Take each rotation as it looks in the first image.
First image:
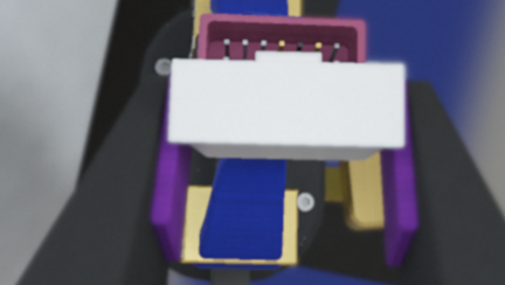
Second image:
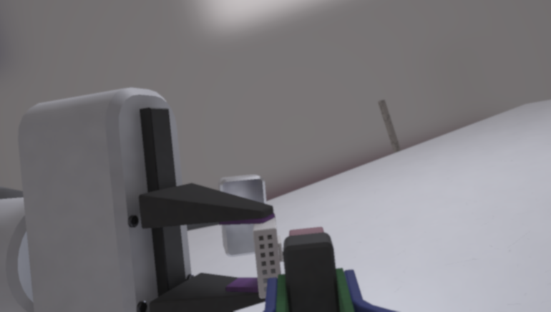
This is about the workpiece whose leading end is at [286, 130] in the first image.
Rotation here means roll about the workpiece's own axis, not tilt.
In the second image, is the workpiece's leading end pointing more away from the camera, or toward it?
toward
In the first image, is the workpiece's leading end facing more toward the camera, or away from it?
away
